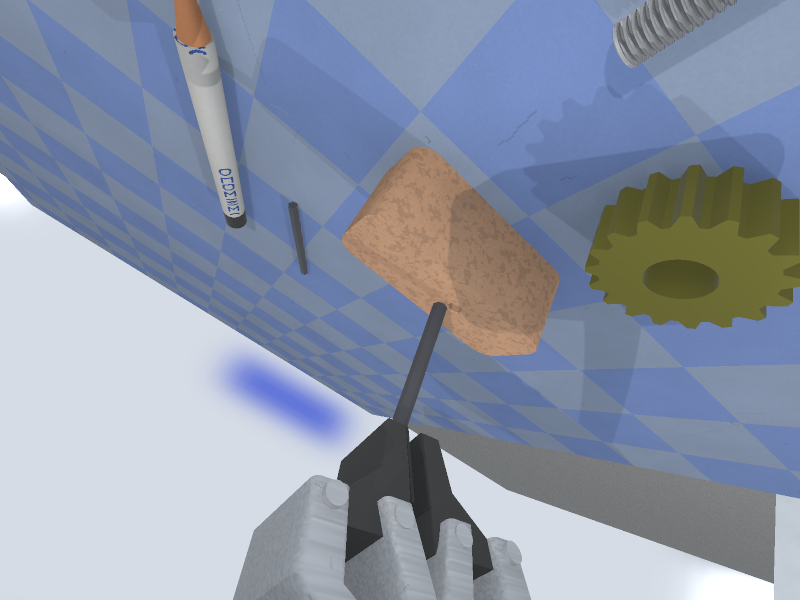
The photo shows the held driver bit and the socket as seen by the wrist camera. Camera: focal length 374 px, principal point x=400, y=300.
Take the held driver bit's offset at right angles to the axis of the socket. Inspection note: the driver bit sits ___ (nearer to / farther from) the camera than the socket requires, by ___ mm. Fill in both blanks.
Nearer to, 2.6 mm
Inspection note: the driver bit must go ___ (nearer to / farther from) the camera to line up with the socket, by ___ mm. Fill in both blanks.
Farther from, 2.6 mm
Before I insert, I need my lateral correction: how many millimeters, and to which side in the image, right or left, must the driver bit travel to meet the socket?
4.4 mm, right
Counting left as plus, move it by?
-4.4 mm
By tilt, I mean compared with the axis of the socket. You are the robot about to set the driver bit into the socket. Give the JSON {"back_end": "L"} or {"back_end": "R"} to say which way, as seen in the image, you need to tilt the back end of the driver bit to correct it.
{"back_end": "L"}
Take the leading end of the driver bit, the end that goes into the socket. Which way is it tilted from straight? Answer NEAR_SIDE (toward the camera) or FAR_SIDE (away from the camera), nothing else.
NEAR_SIDE
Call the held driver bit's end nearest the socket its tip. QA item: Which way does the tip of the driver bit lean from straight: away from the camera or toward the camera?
The tip leans 3° toward the camera.
